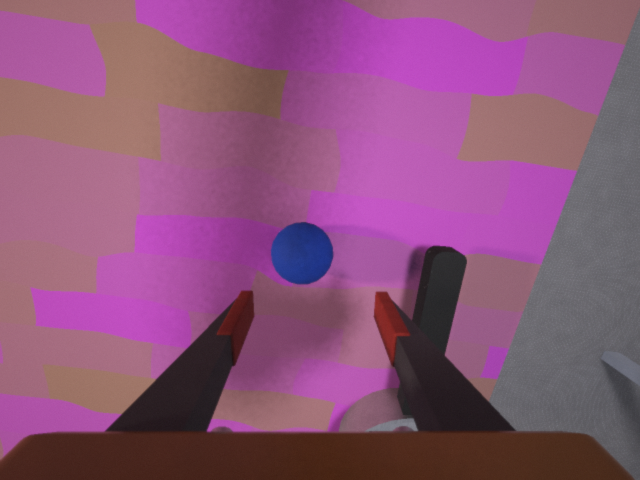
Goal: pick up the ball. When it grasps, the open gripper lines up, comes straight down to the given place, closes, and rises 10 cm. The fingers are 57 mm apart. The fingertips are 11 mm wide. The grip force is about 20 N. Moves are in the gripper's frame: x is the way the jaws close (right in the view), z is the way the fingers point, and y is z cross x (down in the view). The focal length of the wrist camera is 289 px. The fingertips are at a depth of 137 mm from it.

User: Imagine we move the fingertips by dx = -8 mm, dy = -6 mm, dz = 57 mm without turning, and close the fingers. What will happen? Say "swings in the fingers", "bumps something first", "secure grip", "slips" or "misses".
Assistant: secure grip

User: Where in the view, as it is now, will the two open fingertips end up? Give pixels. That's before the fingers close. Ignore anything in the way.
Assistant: (258, 252) and (345, 253)

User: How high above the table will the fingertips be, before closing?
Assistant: 25 mm

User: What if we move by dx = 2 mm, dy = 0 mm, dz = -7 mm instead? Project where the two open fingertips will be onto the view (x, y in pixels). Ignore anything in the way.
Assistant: (254, 311) and (381, 312)

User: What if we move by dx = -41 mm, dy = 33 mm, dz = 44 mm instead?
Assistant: (207, 315) and (295, 316)

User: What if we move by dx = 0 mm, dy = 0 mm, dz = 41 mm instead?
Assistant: (267, 271) and (361, 271)
